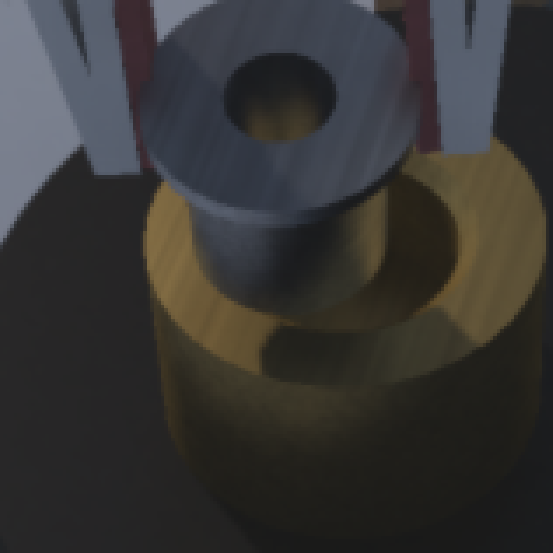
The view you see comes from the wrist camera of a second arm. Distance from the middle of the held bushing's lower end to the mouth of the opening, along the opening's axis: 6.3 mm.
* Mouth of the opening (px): (345, 232)
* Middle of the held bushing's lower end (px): (290, 233)
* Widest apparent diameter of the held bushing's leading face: 196 px
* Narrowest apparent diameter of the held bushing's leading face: 159 px
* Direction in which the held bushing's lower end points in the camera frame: [0.03, 0.55, 0.83]
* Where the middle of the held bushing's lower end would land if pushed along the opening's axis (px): (293, 279)
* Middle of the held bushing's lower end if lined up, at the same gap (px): (343, 186)
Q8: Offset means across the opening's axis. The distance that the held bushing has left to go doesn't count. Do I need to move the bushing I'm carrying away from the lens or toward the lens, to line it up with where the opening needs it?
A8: I need to move it away from the lens.
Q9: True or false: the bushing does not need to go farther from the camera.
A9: False
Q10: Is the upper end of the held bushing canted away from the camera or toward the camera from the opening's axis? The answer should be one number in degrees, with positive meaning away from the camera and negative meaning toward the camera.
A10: -8
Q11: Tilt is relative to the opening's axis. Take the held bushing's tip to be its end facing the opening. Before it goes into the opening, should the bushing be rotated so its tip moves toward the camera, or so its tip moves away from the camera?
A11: It should be rotated so its tip moves toward the camera.
